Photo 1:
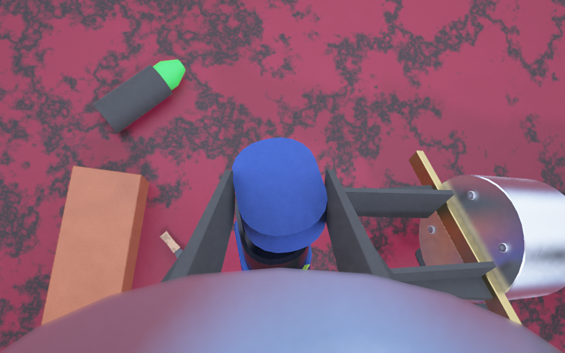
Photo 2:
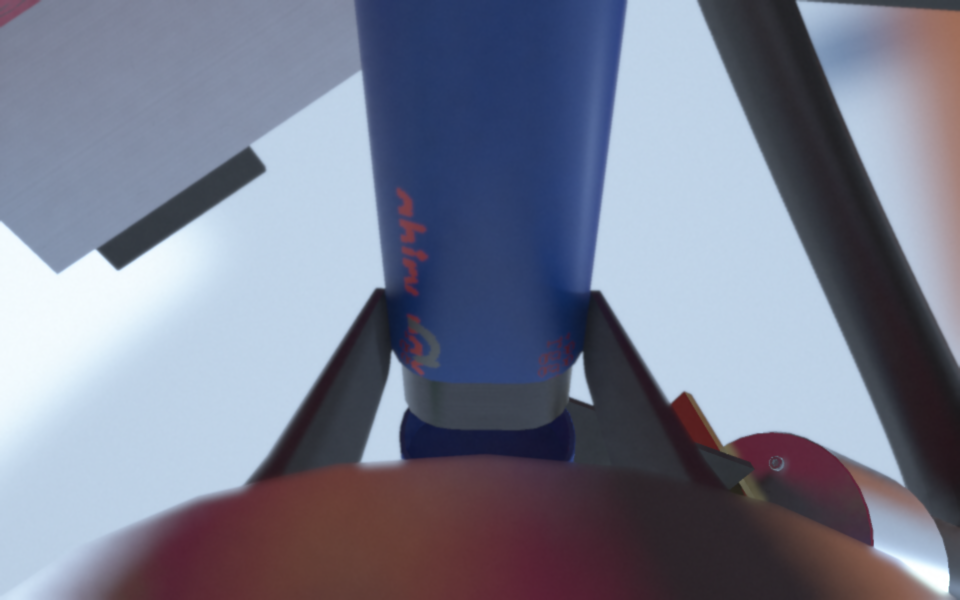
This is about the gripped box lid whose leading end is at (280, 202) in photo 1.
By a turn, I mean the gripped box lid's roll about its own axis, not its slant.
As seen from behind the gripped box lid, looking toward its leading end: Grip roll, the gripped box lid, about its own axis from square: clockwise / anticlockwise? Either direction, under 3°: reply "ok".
Anticlockwise
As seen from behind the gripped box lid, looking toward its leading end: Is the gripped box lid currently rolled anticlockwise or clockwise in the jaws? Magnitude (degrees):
Anticlockwise, 12°
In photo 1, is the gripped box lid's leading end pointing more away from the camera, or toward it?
Away
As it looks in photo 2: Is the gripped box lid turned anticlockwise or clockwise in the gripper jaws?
Clockwise
